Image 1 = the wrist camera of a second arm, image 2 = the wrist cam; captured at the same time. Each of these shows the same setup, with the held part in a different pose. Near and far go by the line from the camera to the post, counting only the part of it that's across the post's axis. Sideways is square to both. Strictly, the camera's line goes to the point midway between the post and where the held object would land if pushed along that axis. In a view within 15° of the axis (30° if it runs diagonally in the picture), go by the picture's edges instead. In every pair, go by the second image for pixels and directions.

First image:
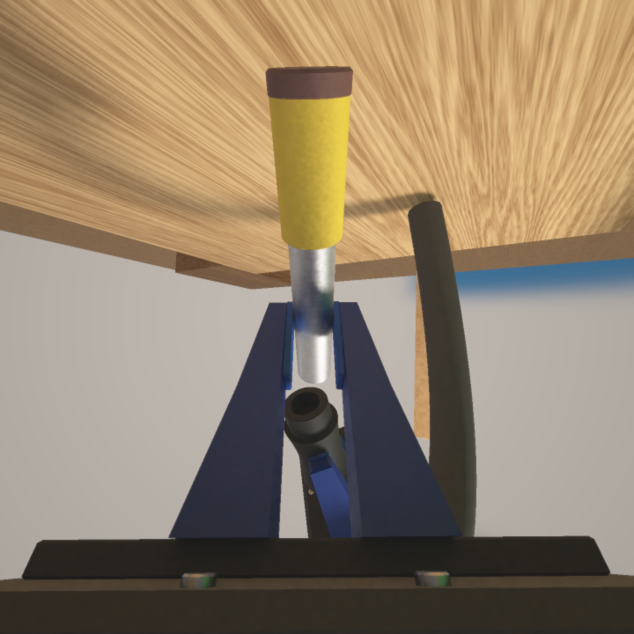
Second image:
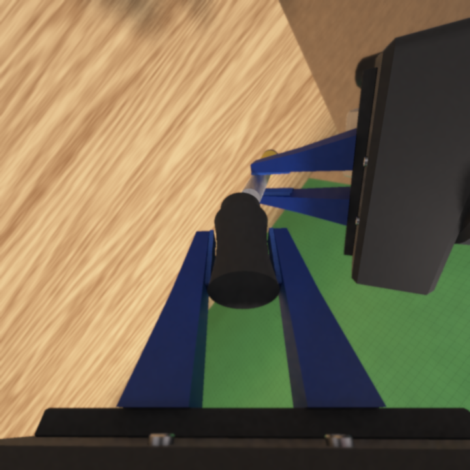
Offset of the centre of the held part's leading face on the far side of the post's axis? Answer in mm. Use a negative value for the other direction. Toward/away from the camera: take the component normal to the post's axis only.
-4.2

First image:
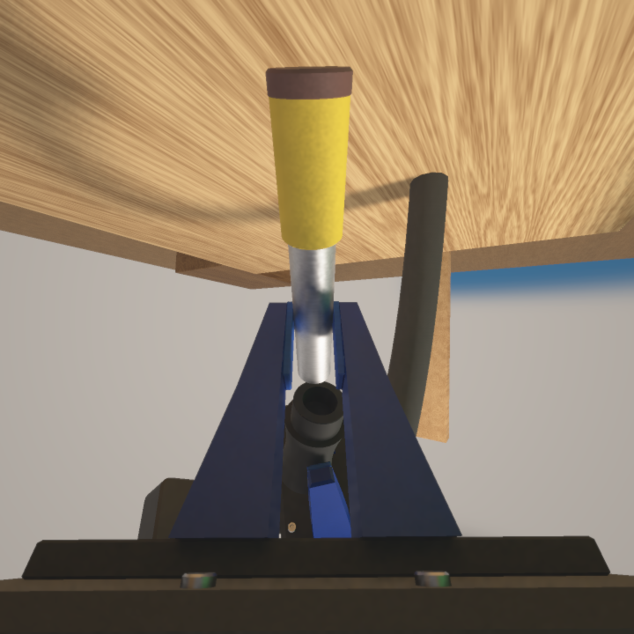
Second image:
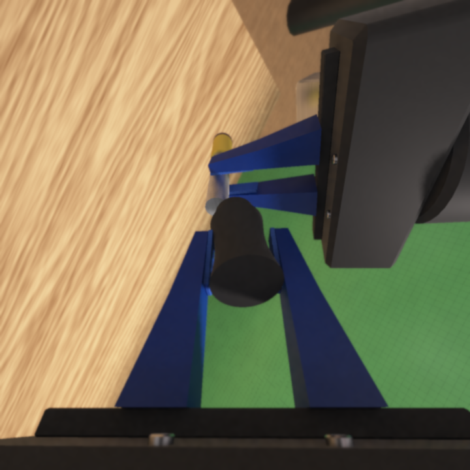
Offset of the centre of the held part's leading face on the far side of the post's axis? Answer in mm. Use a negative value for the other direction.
-0.6
